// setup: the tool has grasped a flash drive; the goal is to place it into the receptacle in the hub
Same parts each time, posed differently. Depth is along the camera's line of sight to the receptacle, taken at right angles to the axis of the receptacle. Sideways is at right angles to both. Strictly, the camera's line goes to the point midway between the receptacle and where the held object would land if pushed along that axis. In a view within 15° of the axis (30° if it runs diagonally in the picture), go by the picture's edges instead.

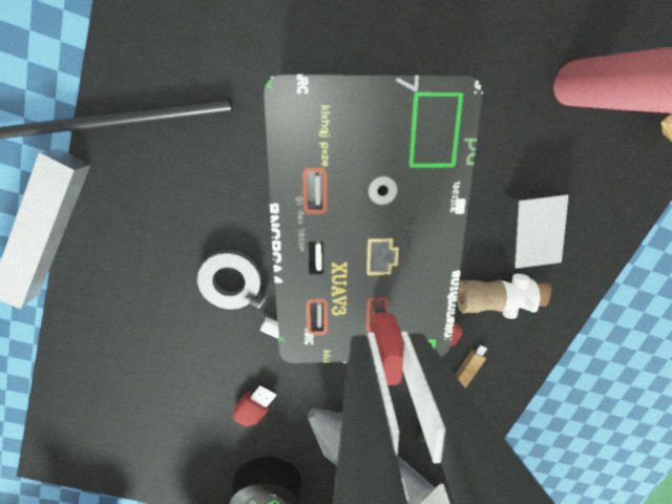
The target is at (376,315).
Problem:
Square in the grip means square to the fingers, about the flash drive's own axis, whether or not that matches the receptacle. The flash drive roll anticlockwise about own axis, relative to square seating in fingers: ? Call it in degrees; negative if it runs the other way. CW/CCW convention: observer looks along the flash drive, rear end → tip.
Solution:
0
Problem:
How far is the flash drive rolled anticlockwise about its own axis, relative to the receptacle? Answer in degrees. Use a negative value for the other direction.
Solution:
0
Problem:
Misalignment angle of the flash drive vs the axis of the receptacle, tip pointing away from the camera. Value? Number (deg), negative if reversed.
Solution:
0
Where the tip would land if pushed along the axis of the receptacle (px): (376,315)

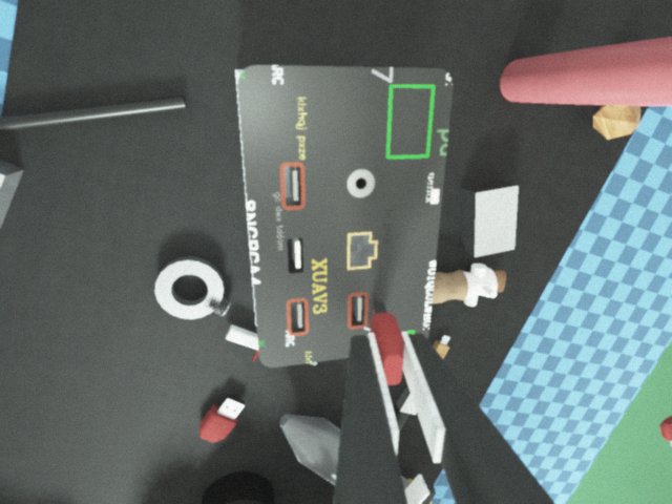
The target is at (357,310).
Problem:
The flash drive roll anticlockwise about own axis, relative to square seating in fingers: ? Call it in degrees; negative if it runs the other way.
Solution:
0
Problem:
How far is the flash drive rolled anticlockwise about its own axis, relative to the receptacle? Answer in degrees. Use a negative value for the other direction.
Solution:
0
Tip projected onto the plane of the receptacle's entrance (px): (375,314)

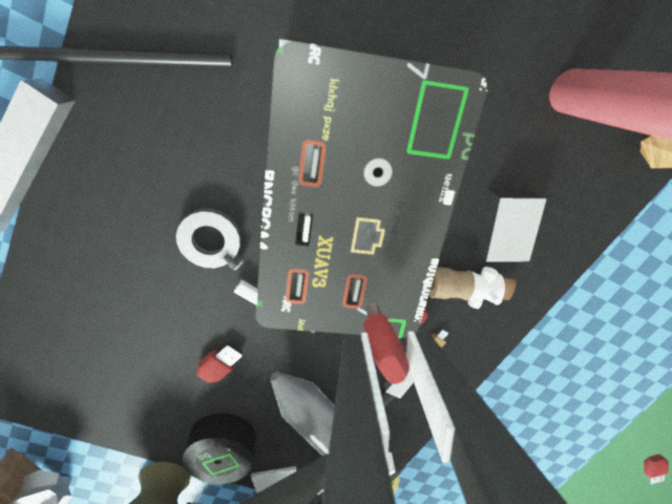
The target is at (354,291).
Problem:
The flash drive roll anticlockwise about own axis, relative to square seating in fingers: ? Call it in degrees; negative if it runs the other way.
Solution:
28
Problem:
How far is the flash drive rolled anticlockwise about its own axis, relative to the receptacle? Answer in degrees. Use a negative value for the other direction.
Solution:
36
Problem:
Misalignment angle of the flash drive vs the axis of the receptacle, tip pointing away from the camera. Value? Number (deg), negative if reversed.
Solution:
5
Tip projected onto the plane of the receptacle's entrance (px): (373,301)

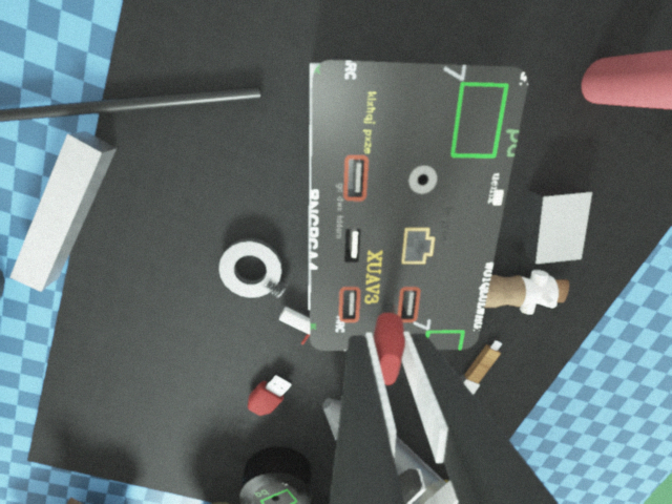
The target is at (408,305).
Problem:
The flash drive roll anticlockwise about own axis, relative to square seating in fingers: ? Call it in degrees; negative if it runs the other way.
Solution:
-8
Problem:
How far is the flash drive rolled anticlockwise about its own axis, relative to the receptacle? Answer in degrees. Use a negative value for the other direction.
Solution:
-6
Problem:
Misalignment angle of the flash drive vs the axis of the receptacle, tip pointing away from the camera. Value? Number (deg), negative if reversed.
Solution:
4
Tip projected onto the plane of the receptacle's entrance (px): (384,313)

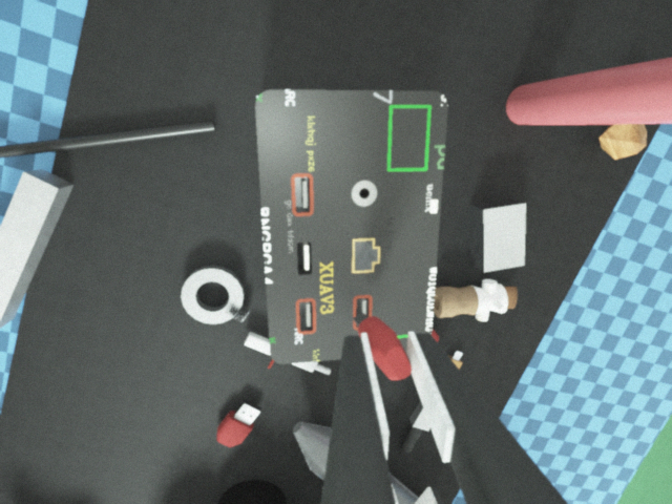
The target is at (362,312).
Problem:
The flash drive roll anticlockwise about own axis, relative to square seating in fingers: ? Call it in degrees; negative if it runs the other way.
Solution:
27
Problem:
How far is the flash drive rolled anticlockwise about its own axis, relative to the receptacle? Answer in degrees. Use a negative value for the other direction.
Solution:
26
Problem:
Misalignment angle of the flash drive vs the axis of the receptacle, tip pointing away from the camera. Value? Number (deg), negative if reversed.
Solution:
4
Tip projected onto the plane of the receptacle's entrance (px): (359,315)

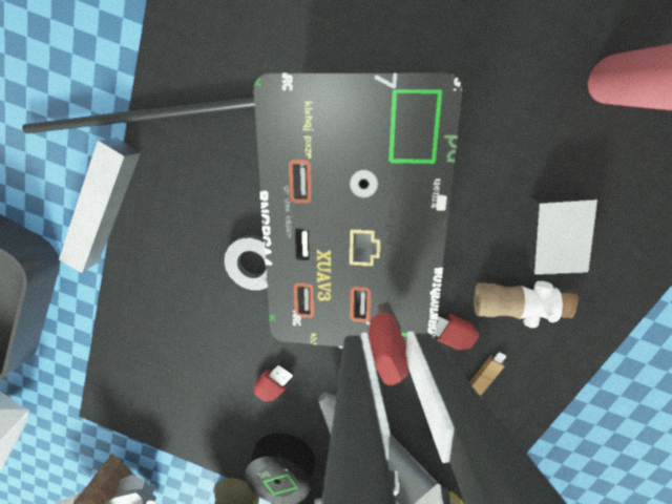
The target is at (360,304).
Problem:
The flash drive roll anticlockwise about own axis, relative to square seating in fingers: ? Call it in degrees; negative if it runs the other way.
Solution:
26
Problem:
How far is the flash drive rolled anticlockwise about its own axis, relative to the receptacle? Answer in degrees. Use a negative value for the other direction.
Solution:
26
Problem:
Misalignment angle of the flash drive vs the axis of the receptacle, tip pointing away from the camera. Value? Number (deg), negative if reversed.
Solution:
0
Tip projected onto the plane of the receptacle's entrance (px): (389,308)

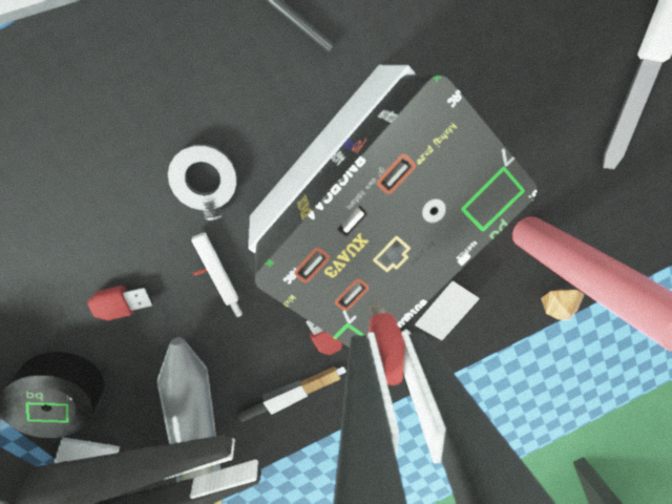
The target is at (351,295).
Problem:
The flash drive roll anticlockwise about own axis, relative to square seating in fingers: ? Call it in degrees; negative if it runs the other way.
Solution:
0
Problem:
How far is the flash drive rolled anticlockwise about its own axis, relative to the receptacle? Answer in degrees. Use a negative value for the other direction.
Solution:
42
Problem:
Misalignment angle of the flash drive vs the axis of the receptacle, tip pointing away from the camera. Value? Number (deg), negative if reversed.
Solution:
5
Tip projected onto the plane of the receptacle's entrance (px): (363,291)

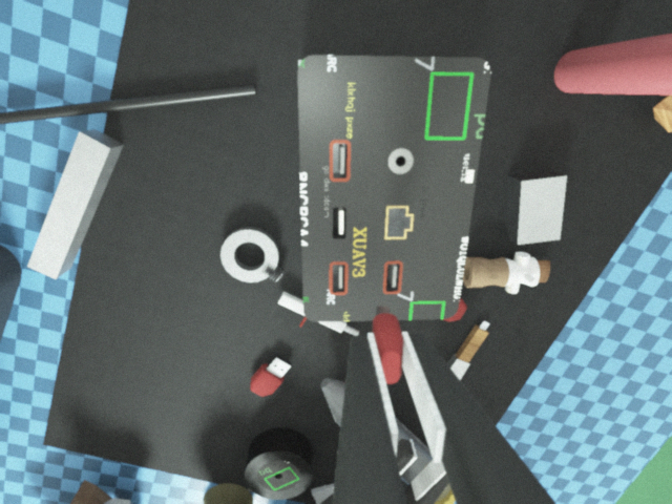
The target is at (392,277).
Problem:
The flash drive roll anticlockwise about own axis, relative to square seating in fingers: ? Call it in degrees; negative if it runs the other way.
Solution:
0
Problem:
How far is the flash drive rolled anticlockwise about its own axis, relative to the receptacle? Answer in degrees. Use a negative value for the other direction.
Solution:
0
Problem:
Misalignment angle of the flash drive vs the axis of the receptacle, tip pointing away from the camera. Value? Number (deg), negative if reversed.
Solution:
6
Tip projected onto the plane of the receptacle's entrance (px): (374,295)
